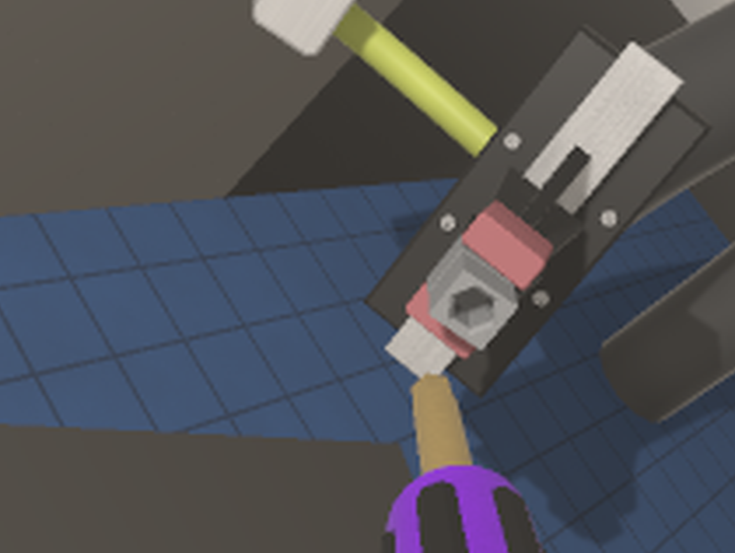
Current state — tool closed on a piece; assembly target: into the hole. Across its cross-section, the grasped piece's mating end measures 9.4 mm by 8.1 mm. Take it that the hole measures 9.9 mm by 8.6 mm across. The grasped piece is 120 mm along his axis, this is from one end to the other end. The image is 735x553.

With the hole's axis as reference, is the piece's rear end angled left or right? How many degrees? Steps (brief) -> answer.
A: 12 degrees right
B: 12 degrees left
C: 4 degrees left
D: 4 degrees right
Leading end at [432, 391]
50 mm back along its center line: [452, 496]
If it were straight, that would be at [433, 524]
The difference has a component of 20.2 px right
At about 5.78 px/mm, that's 20.2 / 5.78 = 3.5 mm
Its rear end leans asin(3.5 / 50) = 4° that way, so its leading end points left
=> D
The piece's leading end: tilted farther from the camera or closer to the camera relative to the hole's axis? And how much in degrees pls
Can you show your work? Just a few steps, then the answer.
If it were straight, the piece would be seen about 27° from end-on
It's seen about 22° from end-on
Its rear end leans 27 - 22 = 5° closer to the camera, so its leading end points farther from the camera
=> Farther, 5 degrees
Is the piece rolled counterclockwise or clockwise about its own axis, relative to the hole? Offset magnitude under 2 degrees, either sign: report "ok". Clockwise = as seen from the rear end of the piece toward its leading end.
Counterclockwise
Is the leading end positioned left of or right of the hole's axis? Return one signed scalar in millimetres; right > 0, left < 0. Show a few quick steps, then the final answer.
Leading end at [432, 391], hole at [473, 310]
Gap along the axis ≈ 10.1 mm
Pushed straight in, it lands at [431, 370]
Its miss has a component of 44.4 px left
Scale that way ≈ 4.49 px/mm
Offset = 44.4 / 4.49 = 9.9 mm
=> -9.9
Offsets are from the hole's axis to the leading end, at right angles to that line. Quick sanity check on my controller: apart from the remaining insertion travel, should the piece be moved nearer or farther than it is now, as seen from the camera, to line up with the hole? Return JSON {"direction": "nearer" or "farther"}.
{"direction": "nearer"}
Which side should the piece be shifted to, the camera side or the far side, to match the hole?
The camera side, 14.1 mm.
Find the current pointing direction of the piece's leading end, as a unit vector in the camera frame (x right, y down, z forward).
[-0.03, -0.26, 0.97]
